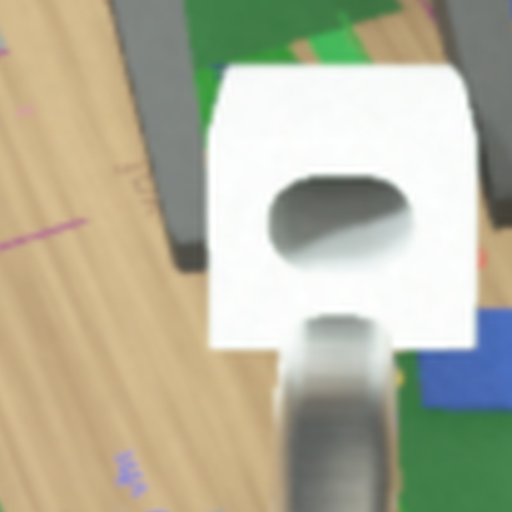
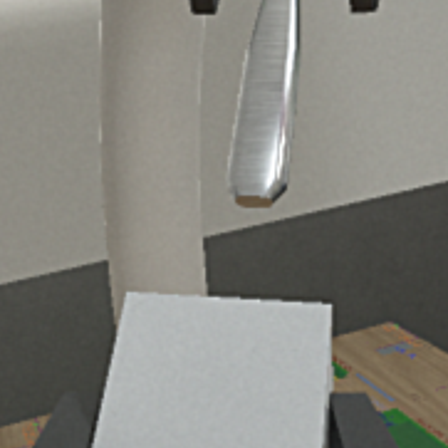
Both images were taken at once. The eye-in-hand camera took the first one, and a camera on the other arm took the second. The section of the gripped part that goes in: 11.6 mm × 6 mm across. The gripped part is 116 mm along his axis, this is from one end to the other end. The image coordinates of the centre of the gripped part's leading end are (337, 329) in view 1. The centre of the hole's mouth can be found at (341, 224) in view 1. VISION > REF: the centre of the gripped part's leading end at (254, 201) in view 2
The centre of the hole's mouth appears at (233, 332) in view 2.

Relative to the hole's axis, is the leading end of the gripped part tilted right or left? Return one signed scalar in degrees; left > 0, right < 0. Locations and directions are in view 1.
0
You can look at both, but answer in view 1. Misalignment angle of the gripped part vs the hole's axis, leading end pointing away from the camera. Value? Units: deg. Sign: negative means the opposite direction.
0
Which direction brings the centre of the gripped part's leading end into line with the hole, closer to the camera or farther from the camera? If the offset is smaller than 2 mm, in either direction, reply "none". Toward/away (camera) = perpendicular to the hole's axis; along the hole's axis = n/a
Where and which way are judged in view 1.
Closer
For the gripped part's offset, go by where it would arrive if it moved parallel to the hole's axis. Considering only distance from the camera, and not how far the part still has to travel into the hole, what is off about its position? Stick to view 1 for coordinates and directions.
It is too far from the camera
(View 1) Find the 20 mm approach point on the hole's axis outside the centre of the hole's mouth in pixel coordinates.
(339, 279)
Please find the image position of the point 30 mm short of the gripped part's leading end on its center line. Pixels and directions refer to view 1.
(334, 447)
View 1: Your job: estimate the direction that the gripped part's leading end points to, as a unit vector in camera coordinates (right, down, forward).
[0.01, -0.21, 0.98]
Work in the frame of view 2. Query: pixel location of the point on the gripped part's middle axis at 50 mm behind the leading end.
(278, 18)
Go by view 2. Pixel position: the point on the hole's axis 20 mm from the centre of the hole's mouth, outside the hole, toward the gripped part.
(247, 232)
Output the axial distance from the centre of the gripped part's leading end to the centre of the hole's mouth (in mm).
29 mm
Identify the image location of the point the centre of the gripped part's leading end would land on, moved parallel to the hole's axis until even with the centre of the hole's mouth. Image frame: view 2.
(235, 340)
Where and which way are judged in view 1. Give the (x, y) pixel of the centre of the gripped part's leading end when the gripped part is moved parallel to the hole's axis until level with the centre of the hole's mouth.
(340, 244)
